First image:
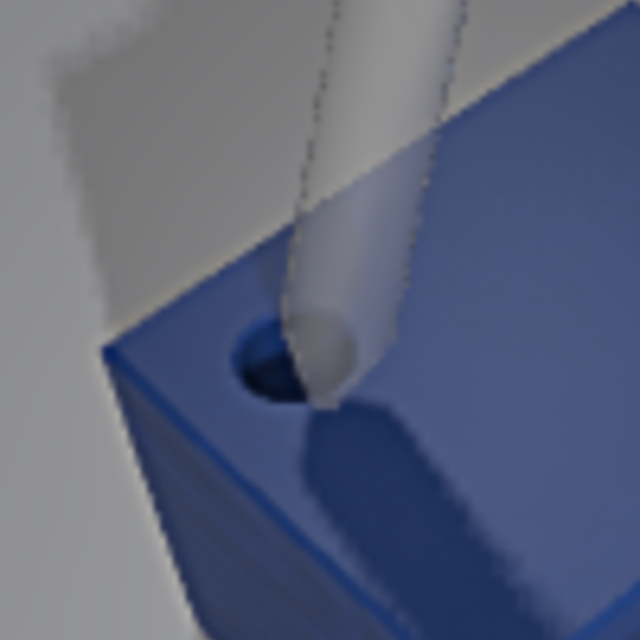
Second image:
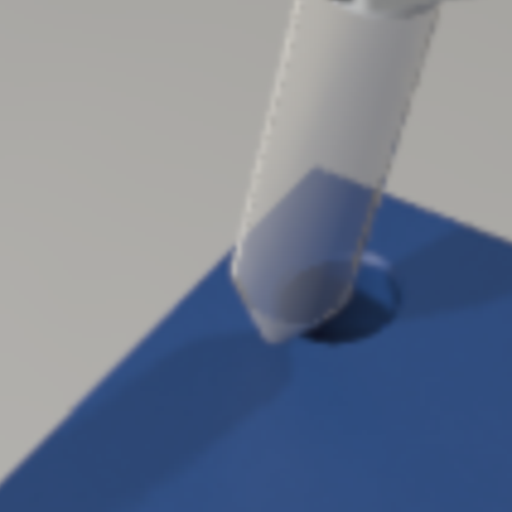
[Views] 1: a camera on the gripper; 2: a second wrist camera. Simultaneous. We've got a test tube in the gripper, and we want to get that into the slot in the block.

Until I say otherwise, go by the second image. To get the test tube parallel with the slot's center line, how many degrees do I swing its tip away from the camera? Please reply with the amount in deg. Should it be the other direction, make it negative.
-14

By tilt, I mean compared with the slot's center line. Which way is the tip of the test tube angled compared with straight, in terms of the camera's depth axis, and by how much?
Away from the camera, 14°

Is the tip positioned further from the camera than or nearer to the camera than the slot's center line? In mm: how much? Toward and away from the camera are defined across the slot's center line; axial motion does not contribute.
nearer, 3.3 mm

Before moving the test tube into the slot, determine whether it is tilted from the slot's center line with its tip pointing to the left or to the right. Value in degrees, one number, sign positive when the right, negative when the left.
-13

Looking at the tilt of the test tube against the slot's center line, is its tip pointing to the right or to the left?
left

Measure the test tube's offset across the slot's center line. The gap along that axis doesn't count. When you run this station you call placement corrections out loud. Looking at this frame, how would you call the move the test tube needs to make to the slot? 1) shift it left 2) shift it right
2

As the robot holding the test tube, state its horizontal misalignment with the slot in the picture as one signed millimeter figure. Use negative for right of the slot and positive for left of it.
+5.0 mm
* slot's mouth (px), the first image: (295, 353)
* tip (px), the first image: (322, 401)
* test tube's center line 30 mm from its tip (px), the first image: (387, 70)
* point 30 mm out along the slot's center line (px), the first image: (232, 69)
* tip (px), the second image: (276, 331)
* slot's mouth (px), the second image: (339, 296)
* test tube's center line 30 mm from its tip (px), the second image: (346, 82)
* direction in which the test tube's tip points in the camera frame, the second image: [-0.27, 0.58, 0.77]
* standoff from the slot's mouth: 0.5 mm
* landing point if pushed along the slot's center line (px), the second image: (277, 336)
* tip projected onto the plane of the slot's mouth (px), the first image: (323, 405)

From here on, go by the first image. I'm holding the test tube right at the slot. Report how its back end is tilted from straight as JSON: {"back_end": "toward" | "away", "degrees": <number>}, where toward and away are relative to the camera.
{"back_end": "away", "degrees": 8}
